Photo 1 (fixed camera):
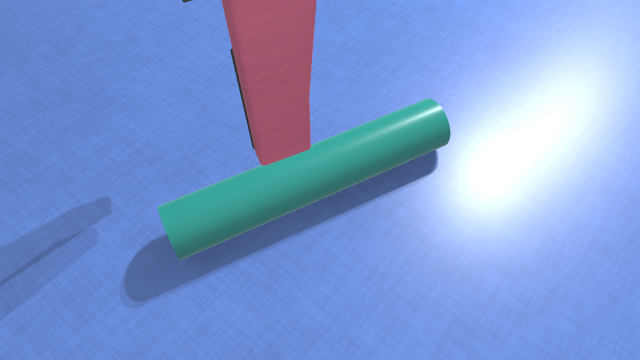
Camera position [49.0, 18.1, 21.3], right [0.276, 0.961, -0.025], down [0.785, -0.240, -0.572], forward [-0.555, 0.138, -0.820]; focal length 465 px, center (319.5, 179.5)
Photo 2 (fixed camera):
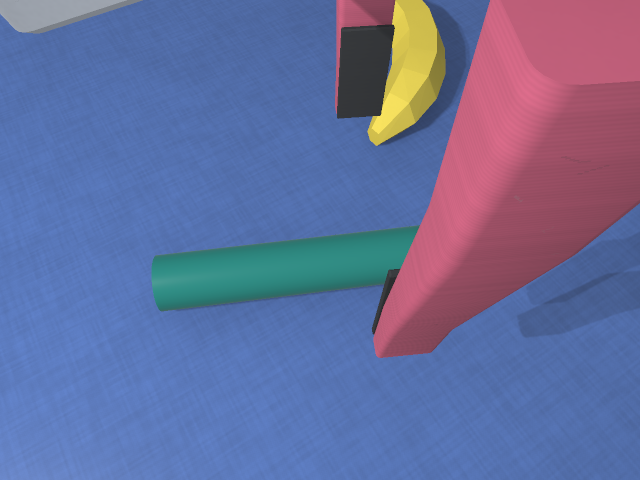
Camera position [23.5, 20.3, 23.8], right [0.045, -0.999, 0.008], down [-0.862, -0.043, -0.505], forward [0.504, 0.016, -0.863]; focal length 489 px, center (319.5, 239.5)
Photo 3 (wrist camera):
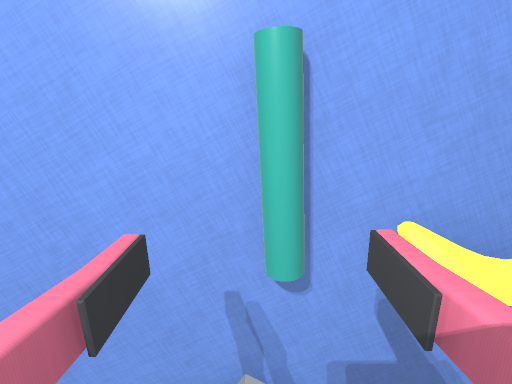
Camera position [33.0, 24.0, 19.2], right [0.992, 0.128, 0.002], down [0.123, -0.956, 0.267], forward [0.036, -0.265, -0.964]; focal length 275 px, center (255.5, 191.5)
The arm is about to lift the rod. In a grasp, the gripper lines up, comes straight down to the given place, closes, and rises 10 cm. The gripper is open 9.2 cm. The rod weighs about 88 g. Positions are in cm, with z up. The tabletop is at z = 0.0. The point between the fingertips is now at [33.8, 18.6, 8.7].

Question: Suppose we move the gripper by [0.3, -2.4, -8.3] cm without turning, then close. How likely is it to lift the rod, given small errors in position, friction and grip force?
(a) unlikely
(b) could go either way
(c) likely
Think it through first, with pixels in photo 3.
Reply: Open fingertips: [193, 229] and [319, 226]
Their height above the table: 0.5 cm
Way in: clear.
The fingers overlap it by 2.4 cm from their tips.
Width at the pads: 2.8 cm
Once gripped, the pads press on it head-on.
Weight: about 88 g
Center of mass: [281, 165], 4.8 cm horizontally from the middle of where it's gripped
The pads can hold that.
Answer: c

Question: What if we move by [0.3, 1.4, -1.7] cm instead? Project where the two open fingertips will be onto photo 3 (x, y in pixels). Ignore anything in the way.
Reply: [170, 210] and [367, 206]

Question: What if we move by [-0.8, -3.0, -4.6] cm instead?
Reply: [161, 259] and [312, 256]

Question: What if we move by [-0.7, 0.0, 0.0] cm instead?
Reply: [132, 252] and [352, 248]

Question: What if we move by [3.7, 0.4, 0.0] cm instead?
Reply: [236, 256] and [455, 252]
